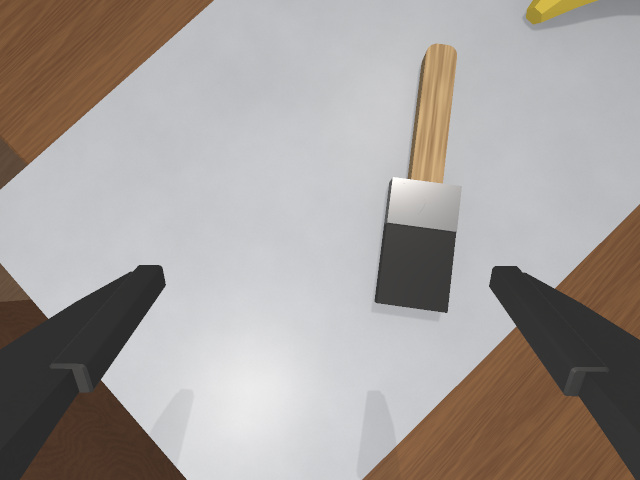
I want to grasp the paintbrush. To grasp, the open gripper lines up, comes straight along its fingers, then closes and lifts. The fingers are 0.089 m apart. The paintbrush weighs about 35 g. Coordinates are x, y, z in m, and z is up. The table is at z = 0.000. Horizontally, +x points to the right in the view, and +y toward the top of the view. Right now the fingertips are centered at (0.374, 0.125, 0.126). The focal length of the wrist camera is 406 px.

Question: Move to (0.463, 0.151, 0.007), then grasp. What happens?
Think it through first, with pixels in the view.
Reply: Open fingertips: (403, 230) and (560, 230)
Their height above the table: 0.007 m
Way in: a finger hits the paintbrush at (394, 240).
Answer: A finger hits the paintbrush on the way in.
